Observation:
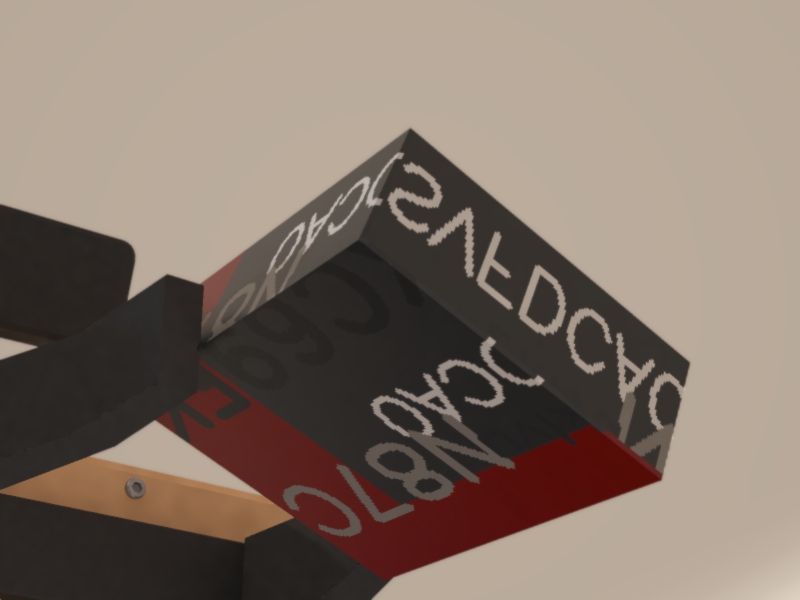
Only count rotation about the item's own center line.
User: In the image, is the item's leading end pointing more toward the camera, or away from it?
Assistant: toward
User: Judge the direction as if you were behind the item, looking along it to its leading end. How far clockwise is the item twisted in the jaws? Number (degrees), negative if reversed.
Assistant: -22
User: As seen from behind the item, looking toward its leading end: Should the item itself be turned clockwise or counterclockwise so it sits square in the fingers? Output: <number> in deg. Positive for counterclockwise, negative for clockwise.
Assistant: -22
